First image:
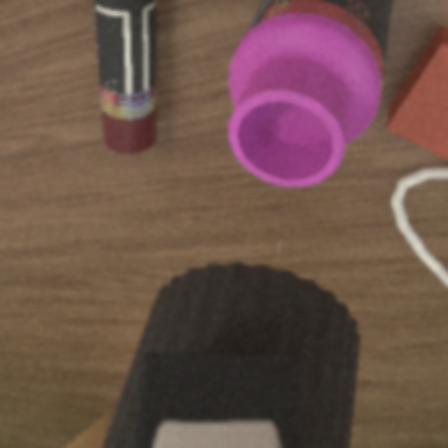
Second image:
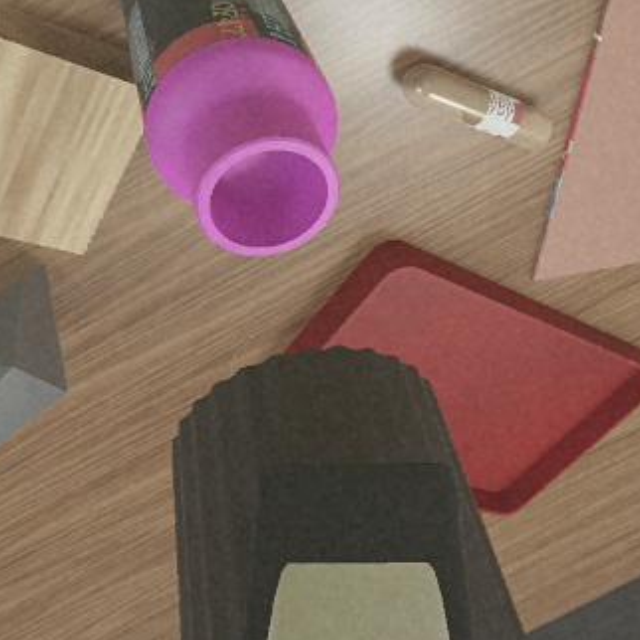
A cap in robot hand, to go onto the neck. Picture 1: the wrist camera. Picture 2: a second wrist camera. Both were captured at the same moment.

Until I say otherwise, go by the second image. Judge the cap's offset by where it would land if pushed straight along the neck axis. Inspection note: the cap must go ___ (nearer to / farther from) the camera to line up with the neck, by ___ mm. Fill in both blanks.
Farther from, 1.2 mm
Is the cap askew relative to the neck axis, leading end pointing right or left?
right
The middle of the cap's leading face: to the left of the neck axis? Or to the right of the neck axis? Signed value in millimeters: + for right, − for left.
-5.0
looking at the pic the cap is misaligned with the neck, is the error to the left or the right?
to the left
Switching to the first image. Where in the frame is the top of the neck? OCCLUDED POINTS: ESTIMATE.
(284, 142)
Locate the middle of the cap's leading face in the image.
(254, 332)
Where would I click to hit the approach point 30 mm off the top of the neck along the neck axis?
(246, 252)
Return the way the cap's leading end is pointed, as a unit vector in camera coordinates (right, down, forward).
[0.21, -0.62, 0.75]
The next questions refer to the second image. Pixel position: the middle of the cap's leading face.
(308, 437)
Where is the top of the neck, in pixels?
(269, 201)
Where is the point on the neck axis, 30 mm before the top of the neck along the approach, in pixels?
(319, 337)
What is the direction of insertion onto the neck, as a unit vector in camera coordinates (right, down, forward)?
[-0.29, -0.61, 0.74]
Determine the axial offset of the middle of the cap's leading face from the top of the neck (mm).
44.7 mm
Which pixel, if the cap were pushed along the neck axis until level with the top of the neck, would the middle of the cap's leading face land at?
(237, 205)
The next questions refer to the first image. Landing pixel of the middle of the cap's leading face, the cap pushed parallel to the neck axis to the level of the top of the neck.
(310, 148)
